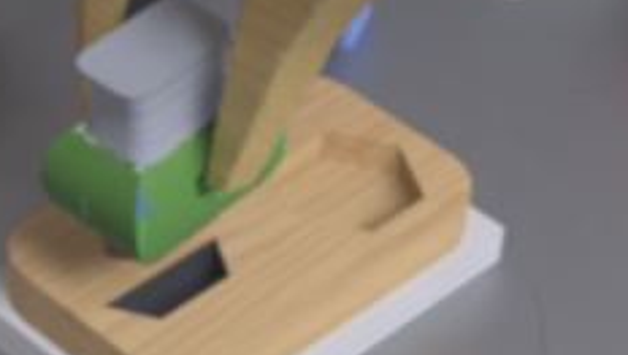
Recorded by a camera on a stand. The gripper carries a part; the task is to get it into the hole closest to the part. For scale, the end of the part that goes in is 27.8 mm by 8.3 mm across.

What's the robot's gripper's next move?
Tilt the part's back end 7° right and 3° away from the camera, pivoting on its lower end. Shift the part 1.8 mm right and 1.6 mm toward the camera. Then push it straight in.
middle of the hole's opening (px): (177,284)
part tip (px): (172,231)
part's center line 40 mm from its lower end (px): (156,72)
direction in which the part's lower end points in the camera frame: [0.07, 0.76, 0.64]
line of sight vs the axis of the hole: 48°
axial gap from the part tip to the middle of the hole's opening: 12.1 mm
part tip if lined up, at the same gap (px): (181,237)
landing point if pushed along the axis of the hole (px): (168,277)
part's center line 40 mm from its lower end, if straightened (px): (184,66)
